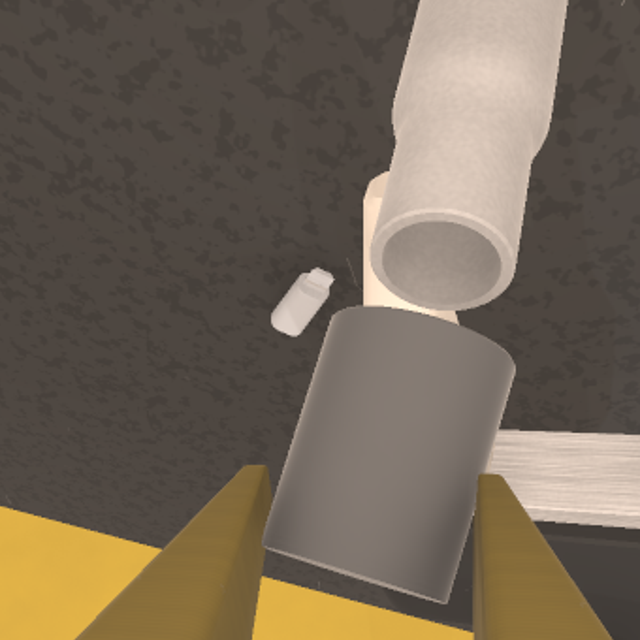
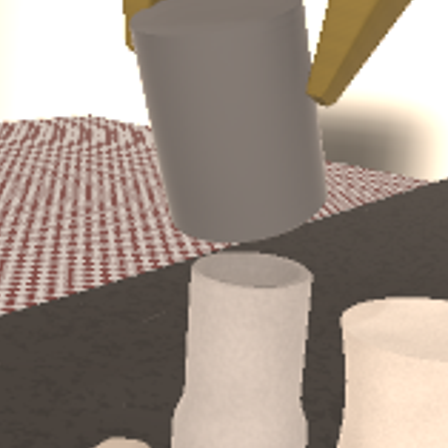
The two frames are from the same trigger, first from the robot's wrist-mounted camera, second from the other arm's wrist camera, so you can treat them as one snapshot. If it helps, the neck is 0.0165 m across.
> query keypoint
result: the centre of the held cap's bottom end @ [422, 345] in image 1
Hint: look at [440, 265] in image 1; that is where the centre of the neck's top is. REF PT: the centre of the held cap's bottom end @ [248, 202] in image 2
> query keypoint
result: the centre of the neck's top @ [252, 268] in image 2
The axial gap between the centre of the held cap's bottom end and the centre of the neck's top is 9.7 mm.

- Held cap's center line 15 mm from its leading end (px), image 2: [230, 96]
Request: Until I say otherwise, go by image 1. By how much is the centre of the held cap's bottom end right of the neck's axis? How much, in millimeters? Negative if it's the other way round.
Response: -0.3
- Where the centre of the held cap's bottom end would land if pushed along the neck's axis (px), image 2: [243, 272]
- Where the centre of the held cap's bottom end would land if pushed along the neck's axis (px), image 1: [435, 278]
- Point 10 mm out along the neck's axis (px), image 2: [258, 197]
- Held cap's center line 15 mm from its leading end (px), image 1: [382, 472]
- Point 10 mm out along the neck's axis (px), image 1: [426, 335]
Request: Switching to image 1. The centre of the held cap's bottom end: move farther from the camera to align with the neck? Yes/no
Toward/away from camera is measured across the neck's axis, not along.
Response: No
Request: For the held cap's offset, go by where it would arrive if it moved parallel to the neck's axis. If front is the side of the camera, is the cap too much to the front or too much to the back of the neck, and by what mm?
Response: Too much to the back, 2.2 mm.
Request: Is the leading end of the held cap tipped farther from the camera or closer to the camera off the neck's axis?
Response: Closer
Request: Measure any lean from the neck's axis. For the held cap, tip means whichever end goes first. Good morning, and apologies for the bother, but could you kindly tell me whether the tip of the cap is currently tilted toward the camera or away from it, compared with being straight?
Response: Toward
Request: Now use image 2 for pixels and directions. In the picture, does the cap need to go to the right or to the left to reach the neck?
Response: It needs to go to the right.
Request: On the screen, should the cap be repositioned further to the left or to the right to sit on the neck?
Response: It should be repositioned further to the right.
